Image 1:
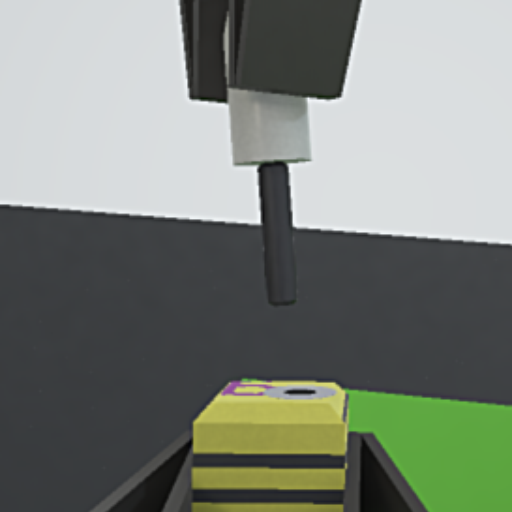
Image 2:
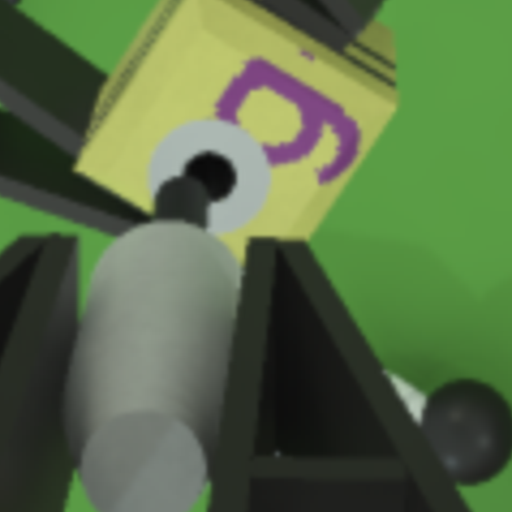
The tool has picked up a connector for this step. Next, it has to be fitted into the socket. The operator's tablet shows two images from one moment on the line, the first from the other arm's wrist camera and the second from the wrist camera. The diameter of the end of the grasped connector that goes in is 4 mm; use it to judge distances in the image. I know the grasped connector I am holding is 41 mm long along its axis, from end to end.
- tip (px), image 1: x=282, y=304
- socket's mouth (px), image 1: x=300, y=392
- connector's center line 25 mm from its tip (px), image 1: x=268, y=107
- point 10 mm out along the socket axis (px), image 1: x=301, y=314
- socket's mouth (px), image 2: x=209, y=177
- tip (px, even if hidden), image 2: x=182, y=200
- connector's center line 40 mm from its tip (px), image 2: x=144, y=461
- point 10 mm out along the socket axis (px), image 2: x=199, y=232
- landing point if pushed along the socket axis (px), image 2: x=194, y=138
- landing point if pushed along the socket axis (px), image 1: x=281, y=396
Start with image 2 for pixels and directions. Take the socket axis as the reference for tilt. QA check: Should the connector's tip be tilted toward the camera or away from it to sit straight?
The tip should be tilted 4.7° toward the camera.
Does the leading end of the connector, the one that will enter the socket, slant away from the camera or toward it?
away
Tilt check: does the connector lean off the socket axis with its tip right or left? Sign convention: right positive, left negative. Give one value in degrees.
-1.1
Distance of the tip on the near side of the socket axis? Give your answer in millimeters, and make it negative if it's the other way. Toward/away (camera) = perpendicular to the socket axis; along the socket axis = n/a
+3
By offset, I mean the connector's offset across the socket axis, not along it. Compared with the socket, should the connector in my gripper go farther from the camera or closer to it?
It should go farther from the camera.
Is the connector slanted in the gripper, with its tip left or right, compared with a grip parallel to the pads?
left
